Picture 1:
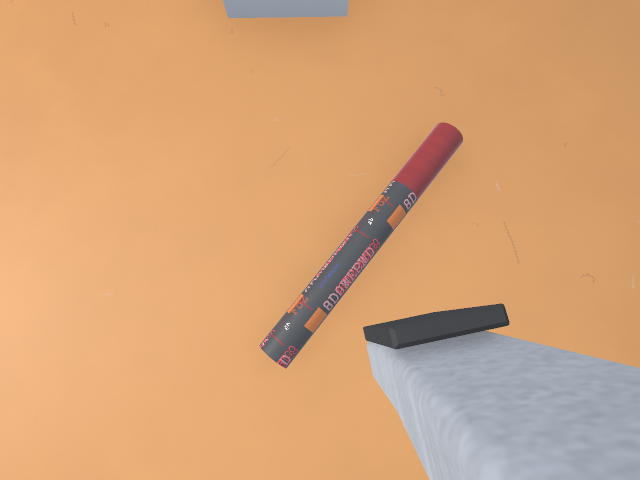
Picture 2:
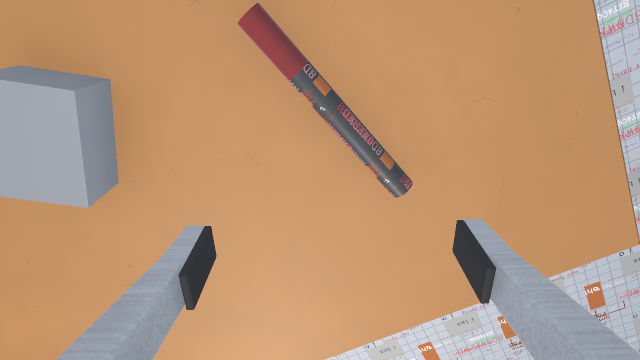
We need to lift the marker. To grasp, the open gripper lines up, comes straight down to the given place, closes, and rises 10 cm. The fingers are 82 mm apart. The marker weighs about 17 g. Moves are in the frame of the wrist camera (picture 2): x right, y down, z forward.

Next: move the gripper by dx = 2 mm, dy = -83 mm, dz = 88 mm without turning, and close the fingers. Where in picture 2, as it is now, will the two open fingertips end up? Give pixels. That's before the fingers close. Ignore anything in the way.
(261, 74) and (402, 70)

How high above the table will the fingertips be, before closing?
6 mm

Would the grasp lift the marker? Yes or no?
Yes
